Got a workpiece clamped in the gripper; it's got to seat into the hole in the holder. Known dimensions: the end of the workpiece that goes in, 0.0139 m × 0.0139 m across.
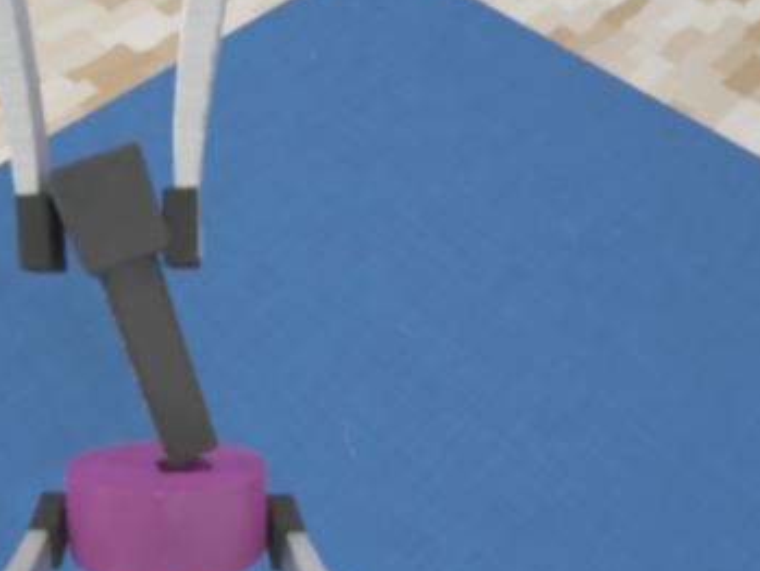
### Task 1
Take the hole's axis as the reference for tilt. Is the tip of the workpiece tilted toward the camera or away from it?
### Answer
away
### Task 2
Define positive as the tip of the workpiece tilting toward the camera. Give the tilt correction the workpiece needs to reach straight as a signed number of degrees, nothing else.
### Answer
13.9
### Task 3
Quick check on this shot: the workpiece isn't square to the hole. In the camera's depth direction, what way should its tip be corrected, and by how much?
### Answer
Toward the camera, 13.9°
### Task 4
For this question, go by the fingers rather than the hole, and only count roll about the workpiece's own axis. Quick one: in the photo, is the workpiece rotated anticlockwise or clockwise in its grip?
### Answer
It's rotated anticlockwise in its grip.
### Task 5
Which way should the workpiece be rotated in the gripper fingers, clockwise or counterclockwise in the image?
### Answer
Clockwise
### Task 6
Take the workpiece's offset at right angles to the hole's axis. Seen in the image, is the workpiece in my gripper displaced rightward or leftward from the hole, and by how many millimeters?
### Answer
Rightward, 1.7 mm
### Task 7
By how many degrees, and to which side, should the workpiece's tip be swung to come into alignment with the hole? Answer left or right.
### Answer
16.5 degrees, left
